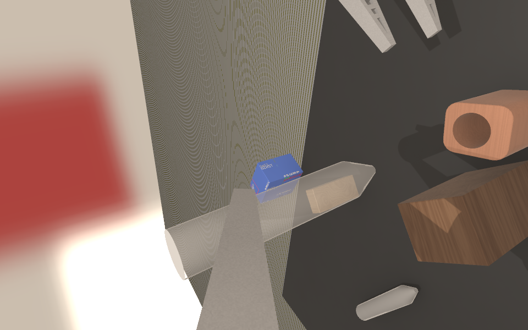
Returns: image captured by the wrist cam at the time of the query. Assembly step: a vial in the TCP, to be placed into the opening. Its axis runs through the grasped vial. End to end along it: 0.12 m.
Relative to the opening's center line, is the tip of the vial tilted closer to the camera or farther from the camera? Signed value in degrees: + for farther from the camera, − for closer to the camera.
0
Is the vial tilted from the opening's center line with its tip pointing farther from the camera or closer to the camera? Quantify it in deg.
0 degrees
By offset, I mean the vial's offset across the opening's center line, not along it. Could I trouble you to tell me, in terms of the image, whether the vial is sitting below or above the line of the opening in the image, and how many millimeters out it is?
Below, 1.6 mm
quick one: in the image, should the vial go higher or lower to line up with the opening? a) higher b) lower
a
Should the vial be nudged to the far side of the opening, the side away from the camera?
No
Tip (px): x=371, y=169
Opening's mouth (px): x=470, y=130
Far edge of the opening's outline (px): x=454, y=137
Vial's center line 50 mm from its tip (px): x=306, y=198
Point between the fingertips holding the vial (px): x=243, y=215
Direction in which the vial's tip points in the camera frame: [0.83, -0.28, 0.48]
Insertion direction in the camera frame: [0.85, -0.25, 0.46]
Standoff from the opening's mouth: 87.5 mm
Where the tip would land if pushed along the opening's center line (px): x=457, y=138
